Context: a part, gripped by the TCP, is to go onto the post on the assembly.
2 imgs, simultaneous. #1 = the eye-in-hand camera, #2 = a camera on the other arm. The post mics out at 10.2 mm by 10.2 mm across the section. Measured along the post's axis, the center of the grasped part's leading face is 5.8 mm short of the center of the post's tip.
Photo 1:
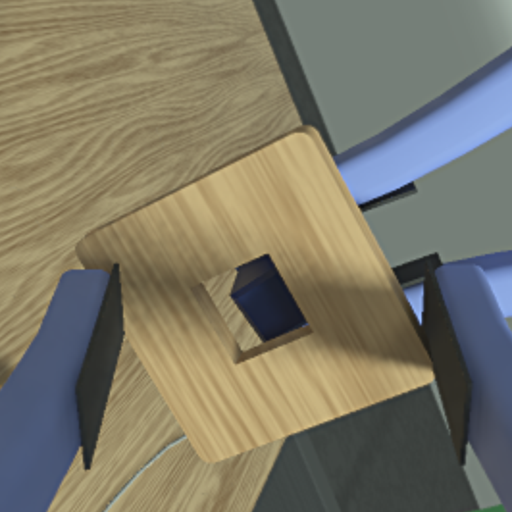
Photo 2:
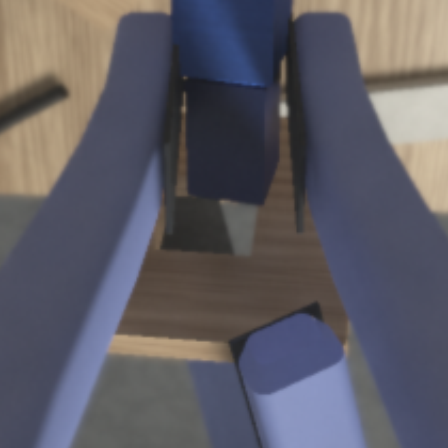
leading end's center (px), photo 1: (258, 298)
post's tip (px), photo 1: (275, 306)
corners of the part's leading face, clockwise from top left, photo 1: (82, 234), (311, 119), (443, 364), (213, 451)
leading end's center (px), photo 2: (208, 213)
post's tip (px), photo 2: (234, 182)
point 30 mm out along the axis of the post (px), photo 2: (234, 350)
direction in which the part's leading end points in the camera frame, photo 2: [-0.06, -0.78, -0.62]
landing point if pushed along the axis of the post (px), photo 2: (207, 179)
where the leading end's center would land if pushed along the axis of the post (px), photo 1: (261, 286)

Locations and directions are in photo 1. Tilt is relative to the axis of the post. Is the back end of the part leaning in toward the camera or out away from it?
away

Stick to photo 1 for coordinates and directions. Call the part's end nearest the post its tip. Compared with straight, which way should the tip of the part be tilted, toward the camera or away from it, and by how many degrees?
Away from the camera, 9°

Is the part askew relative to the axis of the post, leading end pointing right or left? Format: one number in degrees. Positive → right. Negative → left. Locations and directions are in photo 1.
9

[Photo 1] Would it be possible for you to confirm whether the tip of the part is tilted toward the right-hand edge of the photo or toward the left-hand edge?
It is tilted toward the right-hand edge.

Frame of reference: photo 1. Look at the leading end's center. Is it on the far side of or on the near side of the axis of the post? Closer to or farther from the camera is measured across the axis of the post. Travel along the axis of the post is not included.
near side

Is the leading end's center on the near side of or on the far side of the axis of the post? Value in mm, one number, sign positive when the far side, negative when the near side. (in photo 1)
-2.6

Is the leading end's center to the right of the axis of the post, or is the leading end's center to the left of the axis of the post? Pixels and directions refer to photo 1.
left

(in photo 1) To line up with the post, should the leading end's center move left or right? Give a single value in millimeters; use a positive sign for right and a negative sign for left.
2.7

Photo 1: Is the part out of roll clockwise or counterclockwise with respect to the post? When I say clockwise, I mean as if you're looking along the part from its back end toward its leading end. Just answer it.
clockwise

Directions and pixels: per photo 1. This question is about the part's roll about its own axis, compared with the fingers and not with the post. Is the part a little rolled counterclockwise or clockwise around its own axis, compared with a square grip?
counterclockwise
